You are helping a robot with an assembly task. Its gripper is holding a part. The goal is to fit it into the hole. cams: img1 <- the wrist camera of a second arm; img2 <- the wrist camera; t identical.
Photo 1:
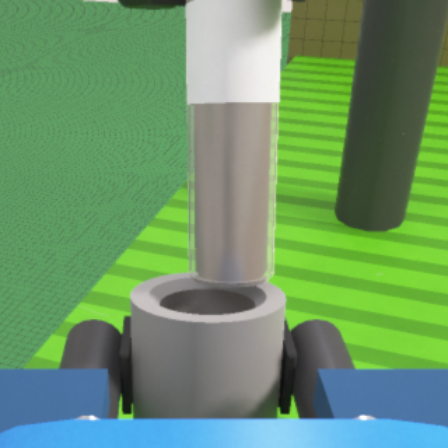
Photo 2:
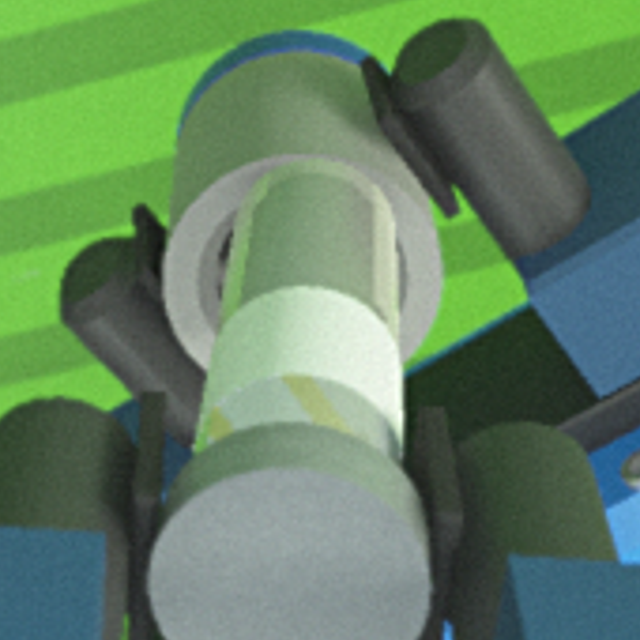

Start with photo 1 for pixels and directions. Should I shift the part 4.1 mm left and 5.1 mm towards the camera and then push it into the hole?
No. Tilt the part's rear end 4° towards the camera, pivoting on its leading end. Then make that move, and guide it straight in.
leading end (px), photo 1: [230, 278]
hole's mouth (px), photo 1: [207, 294]
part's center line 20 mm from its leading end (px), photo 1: [231, 167]
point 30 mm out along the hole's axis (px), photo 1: [211, 118]
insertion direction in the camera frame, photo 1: [0.00, 0.92, 0.38]
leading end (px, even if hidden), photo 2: [314, 231]
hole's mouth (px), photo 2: [302, 283]
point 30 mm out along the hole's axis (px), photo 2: [310, 443]
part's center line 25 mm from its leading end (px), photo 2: [306, 344]
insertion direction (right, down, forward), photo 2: [0.03, -0.53, 0.85]
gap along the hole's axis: 1.5 mm
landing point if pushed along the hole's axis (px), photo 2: [314, 224]
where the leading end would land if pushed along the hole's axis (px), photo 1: [230, 286]
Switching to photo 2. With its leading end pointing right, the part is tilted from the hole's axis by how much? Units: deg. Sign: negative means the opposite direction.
3
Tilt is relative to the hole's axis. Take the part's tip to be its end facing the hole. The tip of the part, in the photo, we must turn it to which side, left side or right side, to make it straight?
left
